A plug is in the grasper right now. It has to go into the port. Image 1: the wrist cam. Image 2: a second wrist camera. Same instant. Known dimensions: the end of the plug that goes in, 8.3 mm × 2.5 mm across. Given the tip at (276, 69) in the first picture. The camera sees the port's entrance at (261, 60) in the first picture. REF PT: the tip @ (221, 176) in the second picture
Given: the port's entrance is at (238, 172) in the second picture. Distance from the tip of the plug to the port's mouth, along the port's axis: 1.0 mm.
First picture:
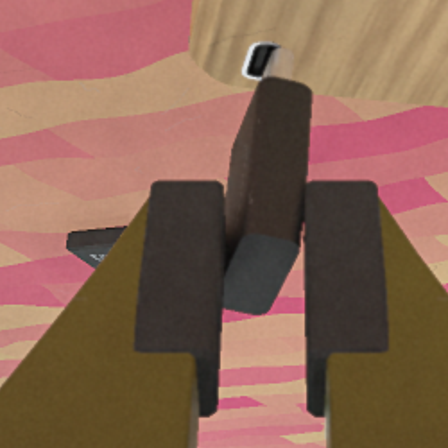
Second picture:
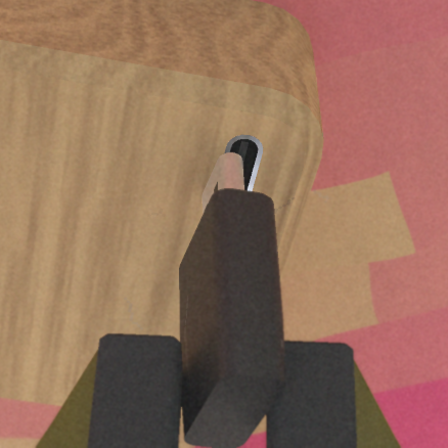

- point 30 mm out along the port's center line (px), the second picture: (239, 399)
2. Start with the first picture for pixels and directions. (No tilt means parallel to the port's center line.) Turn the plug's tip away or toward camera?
toward
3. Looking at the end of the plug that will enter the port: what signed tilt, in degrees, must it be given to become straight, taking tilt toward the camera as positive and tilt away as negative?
14°
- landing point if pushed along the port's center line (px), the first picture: (276, 61)
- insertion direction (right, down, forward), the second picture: [0.01, -0.60, 0.80]
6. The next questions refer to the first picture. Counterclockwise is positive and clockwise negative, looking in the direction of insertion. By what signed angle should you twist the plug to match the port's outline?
+5°
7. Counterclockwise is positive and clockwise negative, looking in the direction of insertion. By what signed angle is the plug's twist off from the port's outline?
-5°
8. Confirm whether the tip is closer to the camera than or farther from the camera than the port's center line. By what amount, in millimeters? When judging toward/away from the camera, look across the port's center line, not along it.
0.1 mm farther
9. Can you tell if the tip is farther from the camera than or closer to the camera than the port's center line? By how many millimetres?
0.1 mm farther
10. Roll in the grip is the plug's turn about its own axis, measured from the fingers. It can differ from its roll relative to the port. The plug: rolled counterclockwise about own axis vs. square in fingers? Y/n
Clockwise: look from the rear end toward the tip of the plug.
no
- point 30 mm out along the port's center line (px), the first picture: (252, 334)
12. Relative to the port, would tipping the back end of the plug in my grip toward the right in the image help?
Yes
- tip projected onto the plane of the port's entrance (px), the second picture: (221, 170)
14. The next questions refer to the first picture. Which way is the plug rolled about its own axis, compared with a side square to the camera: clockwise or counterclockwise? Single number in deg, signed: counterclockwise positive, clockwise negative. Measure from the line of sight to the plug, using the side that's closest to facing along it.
-11
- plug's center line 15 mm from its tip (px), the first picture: (265, 179)
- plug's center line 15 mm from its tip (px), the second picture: (227, 303)
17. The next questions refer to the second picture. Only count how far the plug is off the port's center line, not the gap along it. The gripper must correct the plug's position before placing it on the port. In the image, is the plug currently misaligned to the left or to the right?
To the left
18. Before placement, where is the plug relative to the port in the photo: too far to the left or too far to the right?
It's too far to the left.
